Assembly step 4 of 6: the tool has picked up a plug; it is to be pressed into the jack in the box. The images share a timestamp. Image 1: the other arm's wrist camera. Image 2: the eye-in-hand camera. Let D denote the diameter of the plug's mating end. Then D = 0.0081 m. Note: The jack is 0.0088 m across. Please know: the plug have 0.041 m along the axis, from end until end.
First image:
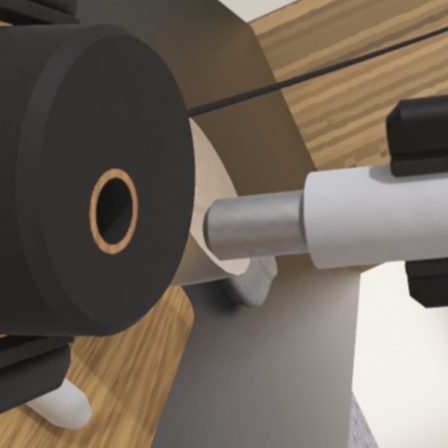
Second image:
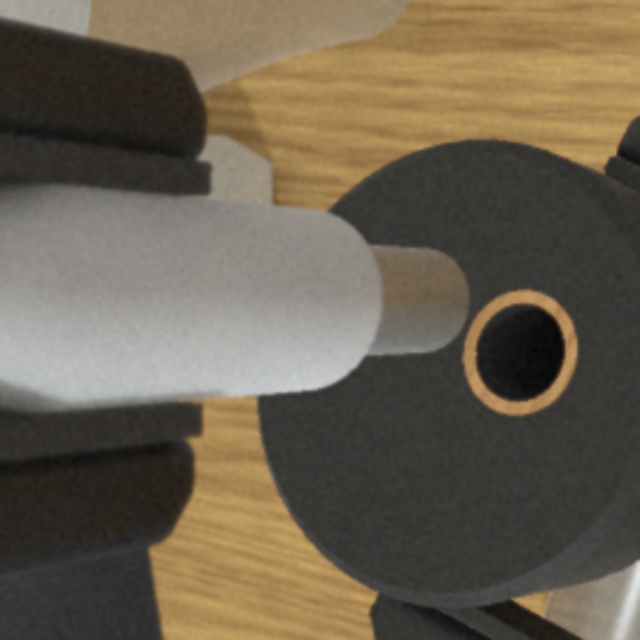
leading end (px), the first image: (211, 230)
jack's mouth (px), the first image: (115, 210)
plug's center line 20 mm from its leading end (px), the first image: (361, 215)
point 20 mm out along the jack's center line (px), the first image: (267, 211)
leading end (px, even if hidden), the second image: (433, 300)
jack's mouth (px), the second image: (520, 352)
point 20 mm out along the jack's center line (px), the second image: (372, 335)
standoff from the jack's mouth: 12.0 mm
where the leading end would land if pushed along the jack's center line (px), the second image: (515, 314)
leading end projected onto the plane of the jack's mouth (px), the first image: (124, 230)
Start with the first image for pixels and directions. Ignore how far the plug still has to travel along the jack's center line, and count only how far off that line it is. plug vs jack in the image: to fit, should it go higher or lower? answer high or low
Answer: high
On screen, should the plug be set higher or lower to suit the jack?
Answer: higher
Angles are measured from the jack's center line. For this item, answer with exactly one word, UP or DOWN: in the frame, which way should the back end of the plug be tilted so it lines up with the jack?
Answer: DOWN
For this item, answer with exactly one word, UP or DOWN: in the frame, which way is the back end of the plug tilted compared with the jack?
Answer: UP
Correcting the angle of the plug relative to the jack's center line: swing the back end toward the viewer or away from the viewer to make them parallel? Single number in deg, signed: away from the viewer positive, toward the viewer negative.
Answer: 1
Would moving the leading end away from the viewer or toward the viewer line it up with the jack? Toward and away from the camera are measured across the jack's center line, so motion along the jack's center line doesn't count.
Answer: toward
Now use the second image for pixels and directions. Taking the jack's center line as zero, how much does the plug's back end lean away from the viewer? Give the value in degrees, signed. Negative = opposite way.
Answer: 1
